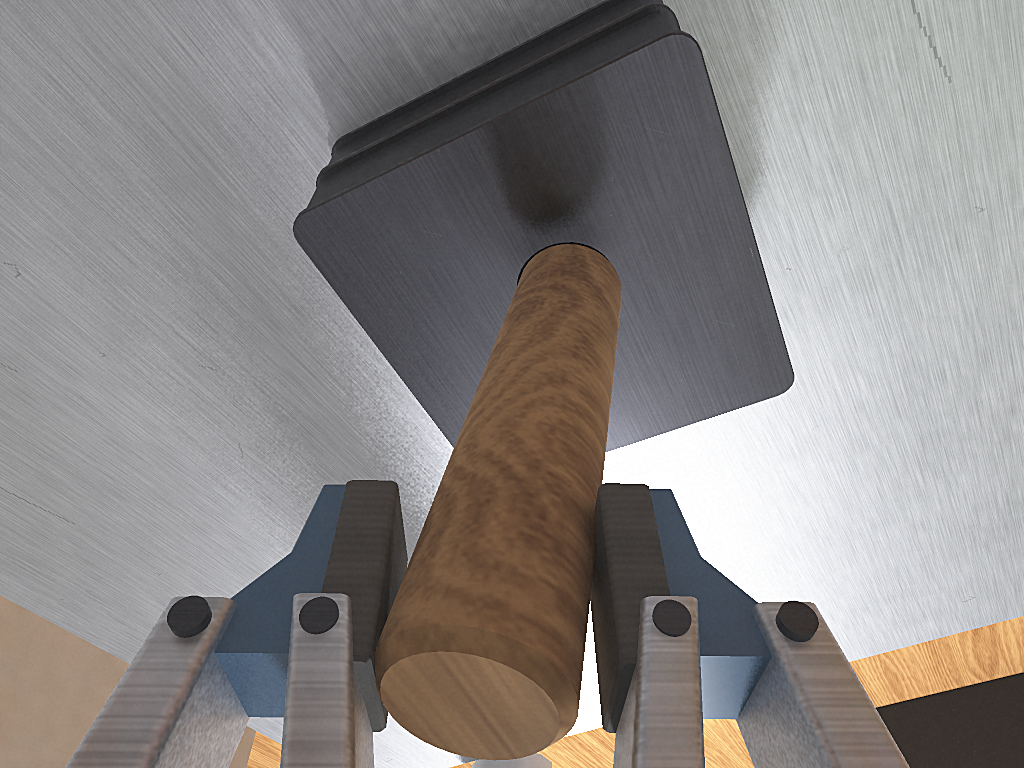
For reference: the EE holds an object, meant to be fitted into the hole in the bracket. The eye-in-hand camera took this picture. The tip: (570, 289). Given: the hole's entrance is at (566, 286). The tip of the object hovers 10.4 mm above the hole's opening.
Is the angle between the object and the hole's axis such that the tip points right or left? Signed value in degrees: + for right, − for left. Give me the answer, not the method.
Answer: 9.3
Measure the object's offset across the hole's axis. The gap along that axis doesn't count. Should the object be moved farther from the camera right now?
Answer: Yes
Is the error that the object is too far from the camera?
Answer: No
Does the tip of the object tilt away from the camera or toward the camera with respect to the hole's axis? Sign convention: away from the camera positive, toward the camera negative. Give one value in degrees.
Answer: 7.3
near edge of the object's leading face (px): (566, 248)
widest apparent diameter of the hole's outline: 100 px
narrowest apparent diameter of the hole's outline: 84 px
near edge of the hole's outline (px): (561, 242)
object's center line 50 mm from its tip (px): (542, 405)
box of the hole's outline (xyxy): [516, 242, 616, 327]
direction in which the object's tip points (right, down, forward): [0.17, -0.55, 0.82]
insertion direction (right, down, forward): [-0.01, -0.64, 0.77]
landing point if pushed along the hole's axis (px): (568, 267)
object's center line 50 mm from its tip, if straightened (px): (588, 427)
